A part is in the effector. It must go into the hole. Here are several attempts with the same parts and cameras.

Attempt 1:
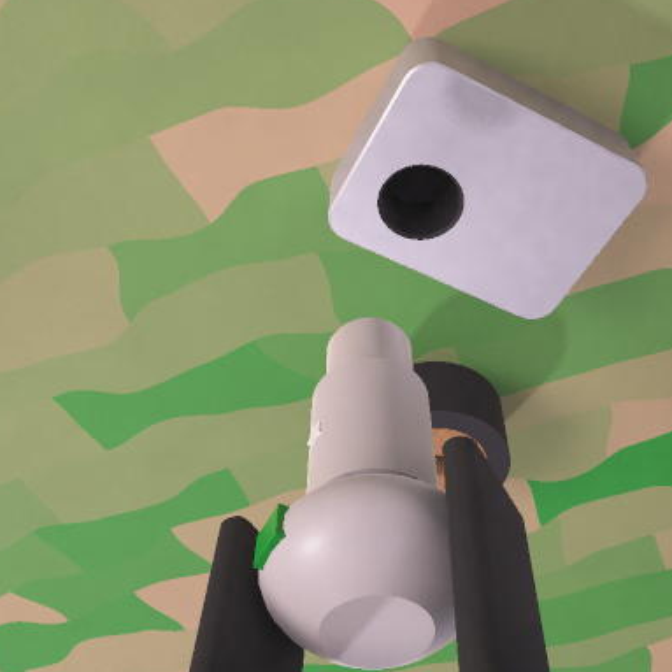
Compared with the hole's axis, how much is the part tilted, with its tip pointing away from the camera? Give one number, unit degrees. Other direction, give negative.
2
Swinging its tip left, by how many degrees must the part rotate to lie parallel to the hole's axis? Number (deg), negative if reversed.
-2
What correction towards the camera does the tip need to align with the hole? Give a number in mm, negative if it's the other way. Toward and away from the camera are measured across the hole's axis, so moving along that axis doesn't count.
13.4
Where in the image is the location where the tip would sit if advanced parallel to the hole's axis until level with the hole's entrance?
[371, 263]

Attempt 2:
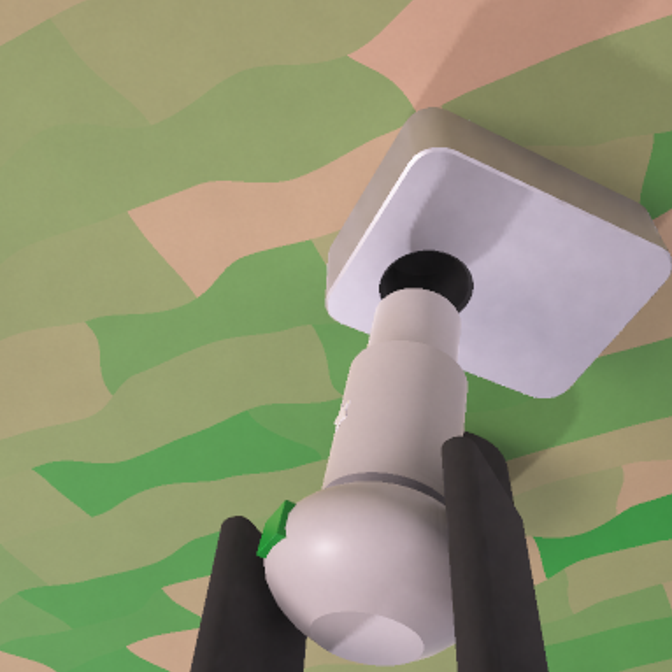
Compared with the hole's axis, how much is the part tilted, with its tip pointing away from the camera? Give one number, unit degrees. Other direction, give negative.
-5
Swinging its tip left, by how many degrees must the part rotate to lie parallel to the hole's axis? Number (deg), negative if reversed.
10
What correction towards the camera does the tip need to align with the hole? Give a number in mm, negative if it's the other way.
-0.5
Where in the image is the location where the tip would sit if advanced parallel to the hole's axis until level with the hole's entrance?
[415, 286]

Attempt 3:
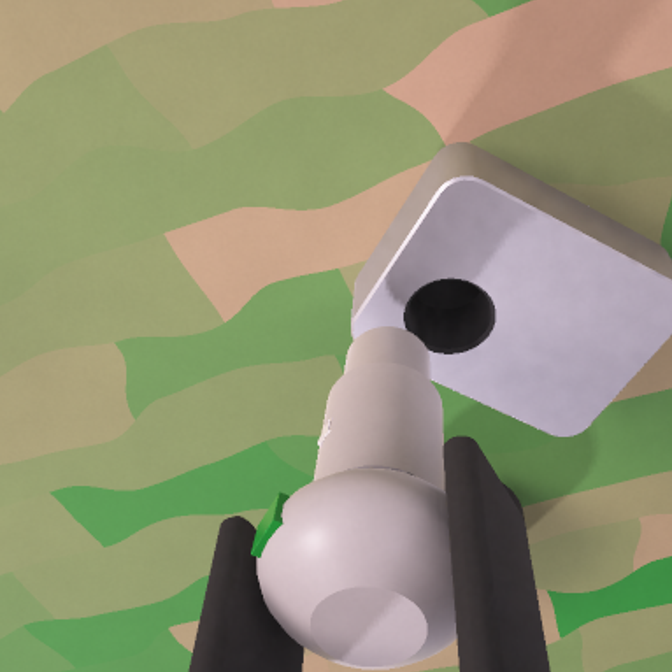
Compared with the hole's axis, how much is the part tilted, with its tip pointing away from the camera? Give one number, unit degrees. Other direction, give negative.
3
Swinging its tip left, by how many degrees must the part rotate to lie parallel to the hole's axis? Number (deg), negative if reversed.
1
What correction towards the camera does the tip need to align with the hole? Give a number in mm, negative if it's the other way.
2.7
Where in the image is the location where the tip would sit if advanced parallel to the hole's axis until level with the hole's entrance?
[389, 331]
